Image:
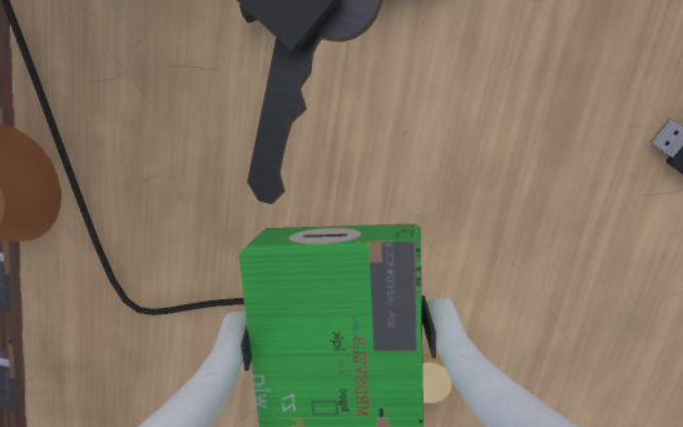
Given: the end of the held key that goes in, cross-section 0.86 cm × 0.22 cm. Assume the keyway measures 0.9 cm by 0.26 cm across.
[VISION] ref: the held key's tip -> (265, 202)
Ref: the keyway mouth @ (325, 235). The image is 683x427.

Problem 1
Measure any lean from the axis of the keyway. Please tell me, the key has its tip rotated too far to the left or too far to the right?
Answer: Too far to the left.
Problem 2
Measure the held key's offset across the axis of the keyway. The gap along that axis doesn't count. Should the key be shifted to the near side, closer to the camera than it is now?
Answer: Yes
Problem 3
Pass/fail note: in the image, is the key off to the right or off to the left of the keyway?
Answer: Off to the left
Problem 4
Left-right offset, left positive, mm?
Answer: 11.4 mm
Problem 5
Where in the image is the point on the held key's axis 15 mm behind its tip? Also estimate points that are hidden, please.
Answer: (281, 126)
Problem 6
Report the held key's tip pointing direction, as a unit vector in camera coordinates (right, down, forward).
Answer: [-0.25, 0.92, 0.31]
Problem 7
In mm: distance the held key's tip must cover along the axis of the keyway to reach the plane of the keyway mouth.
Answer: 6.9 mm
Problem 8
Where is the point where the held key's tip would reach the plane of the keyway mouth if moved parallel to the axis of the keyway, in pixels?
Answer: (269, 236)
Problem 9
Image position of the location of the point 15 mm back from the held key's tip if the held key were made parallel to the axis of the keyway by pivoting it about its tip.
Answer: (257, 124)
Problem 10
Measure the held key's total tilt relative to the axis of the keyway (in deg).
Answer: 18°
